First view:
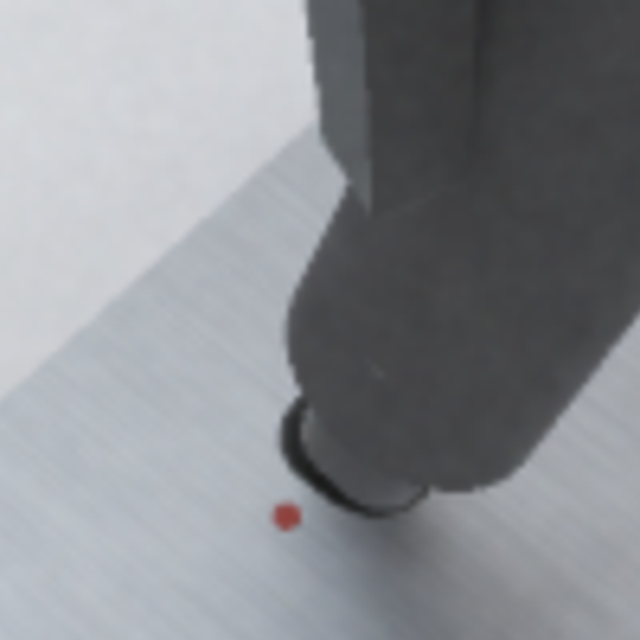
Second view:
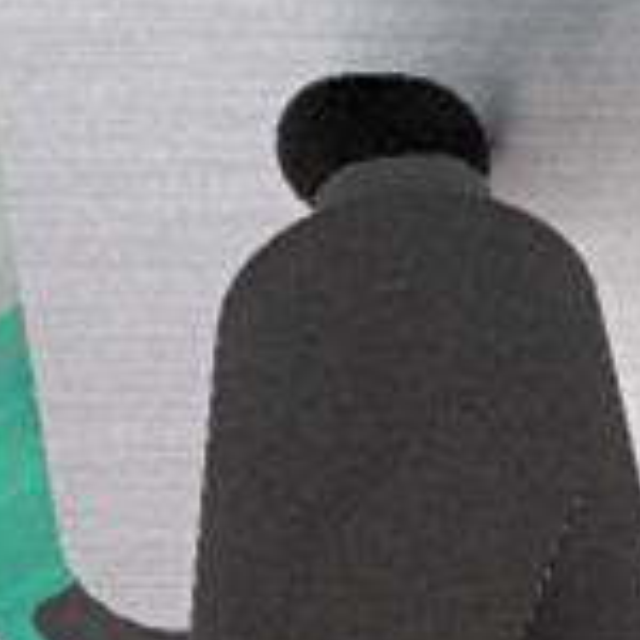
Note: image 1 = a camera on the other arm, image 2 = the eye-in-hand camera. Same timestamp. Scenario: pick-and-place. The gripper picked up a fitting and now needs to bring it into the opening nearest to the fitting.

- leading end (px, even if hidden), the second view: (404, 214)
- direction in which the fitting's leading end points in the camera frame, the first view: [-0.21, 0.32, 0.92]

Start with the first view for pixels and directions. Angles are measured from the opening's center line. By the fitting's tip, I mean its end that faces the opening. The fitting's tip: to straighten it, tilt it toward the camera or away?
Toward, by 9°.

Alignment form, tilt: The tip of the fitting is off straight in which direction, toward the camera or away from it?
The tip is off straight by 9° away from the camera.
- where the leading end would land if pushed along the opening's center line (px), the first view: (364, 482)
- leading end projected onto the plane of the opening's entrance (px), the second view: (424, 183)
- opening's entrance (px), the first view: (359, 447)

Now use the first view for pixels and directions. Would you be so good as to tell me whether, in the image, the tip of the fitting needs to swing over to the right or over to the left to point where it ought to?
It needs to swing 11° over to the right.

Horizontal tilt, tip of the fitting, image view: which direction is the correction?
Right

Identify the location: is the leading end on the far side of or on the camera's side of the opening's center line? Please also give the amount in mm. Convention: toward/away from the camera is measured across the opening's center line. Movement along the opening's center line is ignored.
camera's side, 3 mm

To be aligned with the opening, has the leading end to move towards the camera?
no
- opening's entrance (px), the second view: (383, 151)
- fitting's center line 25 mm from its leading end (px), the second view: (418, 410)
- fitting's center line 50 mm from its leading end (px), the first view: (563, 130)
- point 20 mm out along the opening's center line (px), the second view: (283, 295)
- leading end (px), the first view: (365, 449)
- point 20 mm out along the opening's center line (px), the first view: (365, 290)

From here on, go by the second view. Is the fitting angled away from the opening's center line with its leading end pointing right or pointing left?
left
